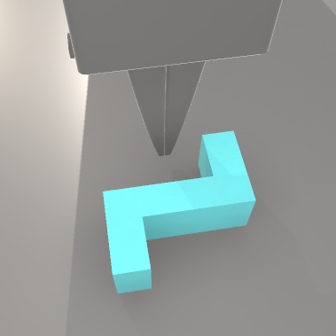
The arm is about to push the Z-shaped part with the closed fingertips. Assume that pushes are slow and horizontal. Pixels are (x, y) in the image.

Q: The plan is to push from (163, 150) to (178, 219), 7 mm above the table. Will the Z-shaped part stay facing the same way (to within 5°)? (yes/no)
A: yes
